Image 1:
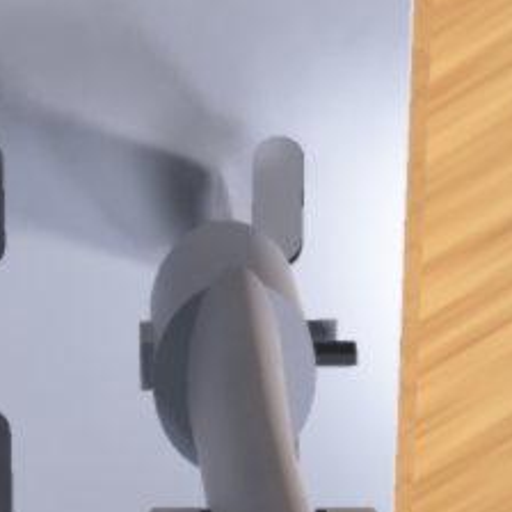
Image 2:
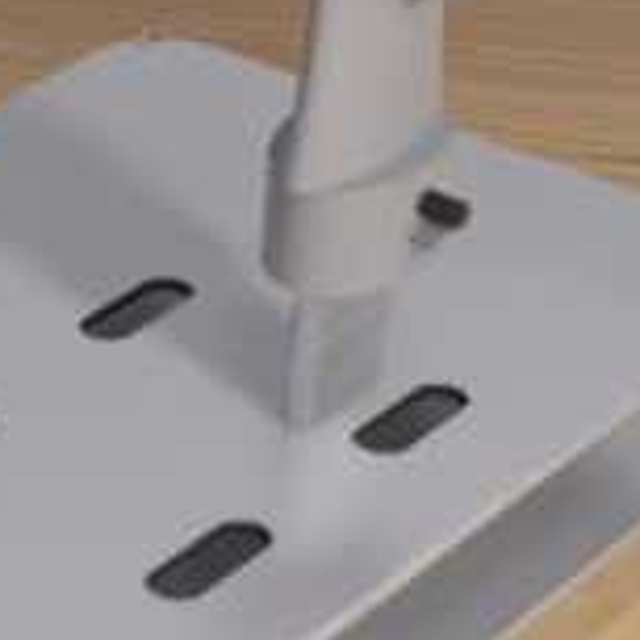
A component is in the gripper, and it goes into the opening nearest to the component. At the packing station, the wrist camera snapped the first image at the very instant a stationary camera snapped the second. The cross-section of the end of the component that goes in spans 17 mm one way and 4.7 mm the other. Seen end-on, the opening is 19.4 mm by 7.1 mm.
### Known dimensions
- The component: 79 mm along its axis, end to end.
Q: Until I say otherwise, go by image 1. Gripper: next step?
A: Swing the component's back end 4° towards the camera, pivoting on its tip. Move the component 9.6 mm right and 2.1 mm towards the camera. Then slide it straight in.
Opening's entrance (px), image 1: [277, 203]
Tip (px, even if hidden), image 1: [210, 228]
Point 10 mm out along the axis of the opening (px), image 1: [284, 232]
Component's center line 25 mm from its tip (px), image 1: [226, 327]
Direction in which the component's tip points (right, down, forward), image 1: [-0.05, -0.27, 0.96]
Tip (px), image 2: [331, 398]
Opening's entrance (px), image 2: [411, 418]
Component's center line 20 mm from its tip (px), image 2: [347, 256]
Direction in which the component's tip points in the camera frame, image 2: [0.03, 0.73, 0.69]
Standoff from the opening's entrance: 0.8 mm
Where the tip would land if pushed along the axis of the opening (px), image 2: [331, 403]
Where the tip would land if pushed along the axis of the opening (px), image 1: [210, 226]
